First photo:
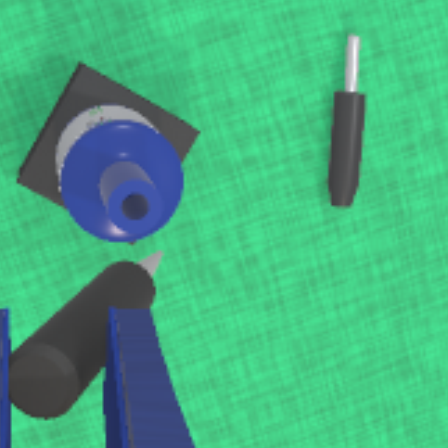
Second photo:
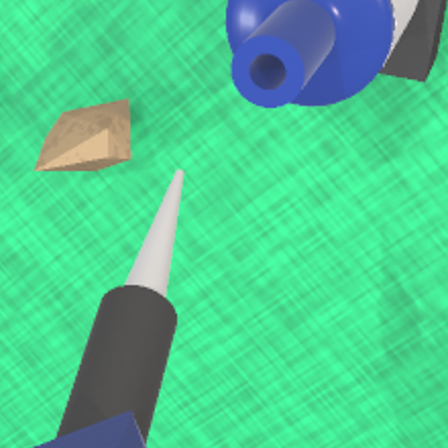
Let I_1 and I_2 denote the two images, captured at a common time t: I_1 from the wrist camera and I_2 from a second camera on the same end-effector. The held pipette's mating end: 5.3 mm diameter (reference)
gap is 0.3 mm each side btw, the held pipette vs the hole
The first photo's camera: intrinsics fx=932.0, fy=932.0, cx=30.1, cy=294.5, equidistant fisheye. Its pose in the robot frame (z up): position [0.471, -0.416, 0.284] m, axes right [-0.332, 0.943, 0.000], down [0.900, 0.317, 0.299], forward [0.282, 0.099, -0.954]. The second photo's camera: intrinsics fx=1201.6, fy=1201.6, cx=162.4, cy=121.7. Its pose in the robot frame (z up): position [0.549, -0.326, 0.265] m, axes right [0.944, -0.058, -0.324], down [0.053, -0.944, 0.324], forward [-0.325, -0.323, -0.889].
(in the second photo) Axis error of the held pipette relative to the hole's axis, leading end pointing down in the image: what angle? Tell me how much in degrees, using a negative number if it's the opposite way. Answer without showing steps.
-18
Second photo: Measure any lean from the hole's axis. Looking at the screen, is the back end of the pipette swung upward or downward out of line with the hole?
downward
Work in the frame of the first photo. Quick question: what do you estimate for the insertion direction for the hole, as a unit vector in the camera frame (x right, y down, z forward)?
[0.00, -0.30, 0.95]
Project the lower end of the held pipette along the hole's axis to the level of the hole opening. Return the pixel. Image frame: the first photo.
(133, 202)
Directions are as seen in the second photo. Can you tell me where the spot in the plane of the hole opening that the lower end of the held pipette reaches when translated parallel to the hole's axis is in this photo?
(263, 75)
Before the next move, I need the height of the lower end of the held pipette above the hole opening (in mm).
42 mm
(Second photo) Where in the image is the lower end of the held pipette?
(179, 172)
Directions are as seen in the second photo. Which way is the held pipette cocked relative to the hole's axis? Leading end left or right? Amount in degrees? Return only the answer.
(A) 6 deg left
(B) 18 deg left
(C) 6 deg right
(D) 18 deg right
A
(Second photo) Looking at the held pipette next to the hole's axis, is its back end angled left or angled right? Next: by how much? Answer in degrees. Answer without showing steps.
right, 6 deg
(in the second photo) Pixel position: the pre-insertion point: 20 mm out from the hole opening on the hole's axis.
(233, 112)
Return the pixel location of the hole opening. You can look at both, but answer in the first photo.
(135, 206)
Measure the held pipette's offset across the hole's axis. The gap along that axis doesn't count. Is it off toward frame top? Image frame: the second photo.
No
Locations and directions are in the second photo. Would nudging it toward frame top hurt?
No
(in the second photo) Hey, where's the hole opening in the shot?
(267, 71)
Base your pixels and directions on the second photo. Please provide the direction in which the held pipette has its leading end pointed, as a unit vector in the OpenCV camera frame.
[0.20, -0.61, 0.76]
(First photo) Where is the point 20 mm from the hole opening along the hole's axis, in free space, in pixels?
(146, 228)
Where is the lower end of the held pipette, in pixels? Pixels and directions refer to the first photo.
(159, 253)
